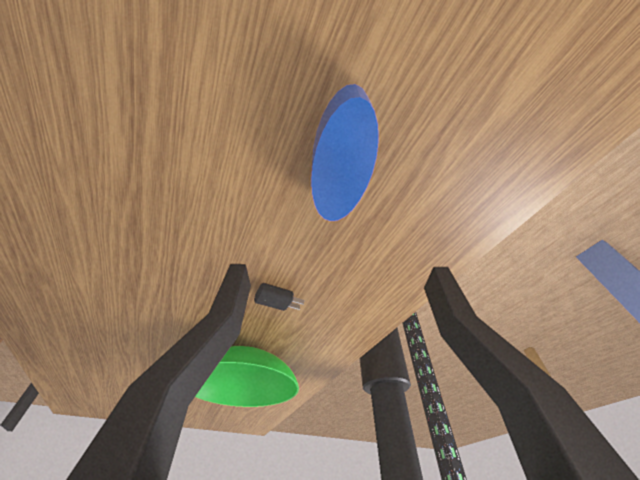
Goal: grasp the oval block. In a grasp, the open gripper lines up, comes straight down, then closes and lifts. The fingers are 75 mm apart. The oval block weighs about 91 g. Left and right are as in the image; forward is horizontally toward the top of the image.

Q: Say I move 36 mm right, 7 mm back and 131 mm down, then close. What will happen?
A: A finger hits the oval block on the way in.

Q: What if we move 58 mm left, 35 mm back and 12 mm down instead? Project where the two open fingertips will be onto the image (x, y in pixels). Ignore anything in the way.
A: (156, 300) and (296, 302)

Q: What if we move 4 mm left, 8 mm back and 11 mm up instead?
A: (237, 309) and (421, 311)

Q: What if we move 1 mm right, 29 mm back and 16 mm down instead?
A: (266, 287) and (406, 289)

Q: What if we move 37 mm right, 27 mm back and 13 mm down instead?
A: (335, 289) and (478, 290)

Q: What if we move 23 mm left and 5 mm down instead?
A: (197, 266) and (371, 268)

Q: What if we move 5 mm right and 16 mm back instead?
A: (266, 298) and (430, 300)

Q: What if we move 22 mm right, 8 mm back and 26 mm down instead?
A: (304, 245) and (451, 248)

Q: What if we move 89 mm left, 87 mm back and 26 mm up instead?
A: (108, 413) and (243, 413)
